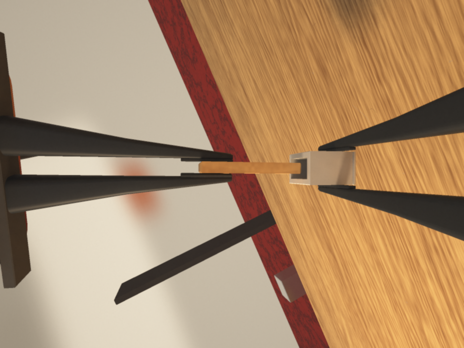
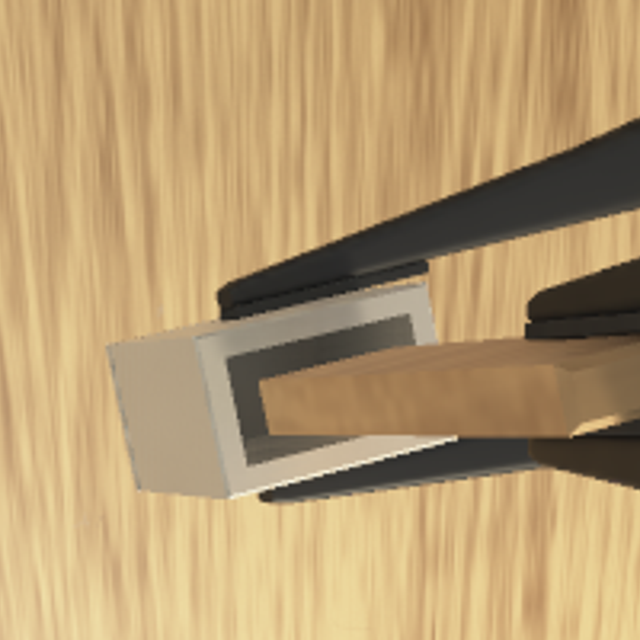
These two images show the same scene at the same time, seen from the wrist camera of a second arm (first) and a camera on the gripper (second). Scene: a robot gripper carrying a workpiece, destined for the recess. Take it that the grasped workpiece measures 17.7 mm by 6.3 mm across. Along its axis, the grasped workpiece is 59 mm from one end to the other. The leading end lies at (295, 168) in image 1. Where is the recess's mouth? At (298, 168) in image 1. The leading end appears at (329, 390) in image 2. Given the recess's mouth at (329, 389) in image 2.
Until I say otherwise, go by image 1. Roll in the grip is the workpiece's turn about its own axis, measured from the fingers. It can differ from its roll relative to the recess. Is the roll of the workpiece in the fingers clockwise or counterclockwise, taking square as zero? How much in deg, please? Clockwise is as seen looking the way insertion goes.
counterclockwise, 12°

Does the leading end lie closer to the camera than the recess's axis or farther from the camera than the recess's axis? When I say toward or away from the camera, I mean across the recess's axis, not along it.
farther

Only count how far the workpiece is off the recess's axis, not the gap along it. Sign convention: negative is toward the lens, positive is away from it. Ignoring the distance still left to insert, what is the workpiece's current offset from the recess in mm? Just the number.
0.9
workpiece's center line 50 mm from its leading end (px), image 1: (214, 167)
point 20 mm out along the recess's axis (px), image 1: (266, 168)
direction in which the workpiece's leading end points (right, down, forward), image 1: [0.98, 0.01, 0.18]
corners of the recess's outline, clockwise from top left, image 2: (224, 357), (409, 313), (431, 419), (247, 466)
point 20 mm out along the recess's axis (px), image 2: (419, 386)
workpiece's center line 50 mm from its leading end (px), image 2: (592, 380)
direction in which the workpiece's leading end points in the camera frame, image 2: [-0.27, -0.01, 0.96]
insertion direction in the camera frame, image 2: [-0.27, -0.02, 0.96]
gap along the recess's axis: 1.4 mm
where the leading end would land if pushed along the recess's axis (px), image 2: (323, 390)
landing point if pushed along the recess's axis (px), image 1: (297, 168)
